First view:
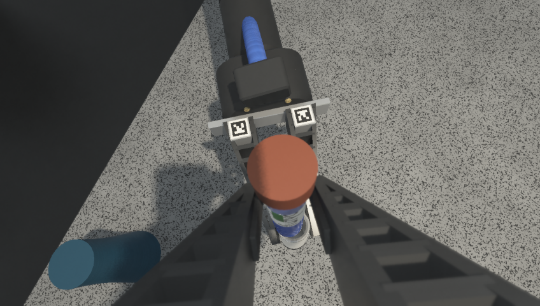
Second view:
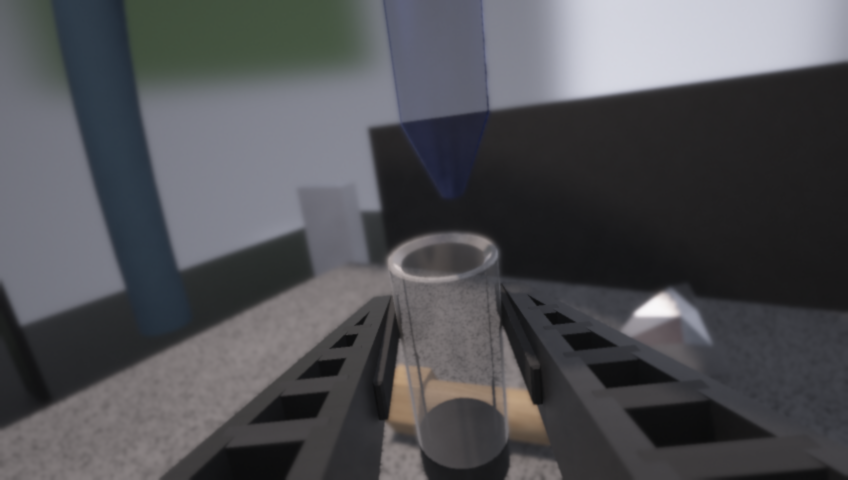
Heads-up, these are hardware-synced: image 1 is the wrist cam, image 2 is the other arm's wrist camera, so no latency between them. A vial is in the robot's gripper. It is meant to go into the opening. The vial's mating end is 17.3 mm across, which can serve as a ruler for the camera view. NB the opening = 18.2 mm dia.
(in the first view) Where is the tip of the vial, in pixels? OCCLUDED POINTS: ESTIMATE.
(288,226)

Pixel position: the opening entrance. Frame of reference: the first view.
(293,225)

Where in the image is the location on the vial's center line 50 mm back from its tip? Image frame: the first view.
(287,210)

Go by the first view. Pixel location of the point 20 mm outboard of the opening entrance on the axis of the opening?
(293,220)

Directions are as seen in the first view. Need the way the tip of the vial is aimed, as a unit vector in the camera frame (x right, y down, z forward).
[0.08, 0.41, 0.91]

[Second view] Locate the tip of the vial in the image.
(452,195)

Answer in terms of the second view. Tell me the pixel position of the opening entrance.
(441,253)

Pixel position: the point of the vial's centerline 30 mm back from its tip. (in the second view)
(436,34)

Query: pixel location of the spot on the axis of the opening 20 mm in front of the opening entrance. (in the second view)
(430,161)

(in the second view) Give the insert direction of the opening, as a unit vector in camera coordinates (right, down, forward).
[0.12, 0.92, 0.38]

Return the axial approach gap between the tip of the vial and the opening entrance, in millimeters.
11.9 mm

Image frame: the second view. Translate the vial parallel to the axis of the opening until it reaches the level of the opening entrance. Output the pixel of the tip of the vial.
(457,247)

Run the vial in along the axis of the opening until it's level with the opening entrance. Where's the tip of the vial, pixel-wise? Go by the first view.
(289,229)

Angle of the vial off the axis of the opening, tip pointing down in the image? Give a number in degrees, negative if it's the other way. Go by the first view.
0.0

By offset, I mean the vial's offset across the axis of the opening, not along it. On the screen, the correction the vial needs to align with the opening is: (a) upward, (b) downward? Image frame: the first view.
(a) upward

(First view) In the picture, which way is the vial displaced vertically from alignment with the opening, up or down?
Down
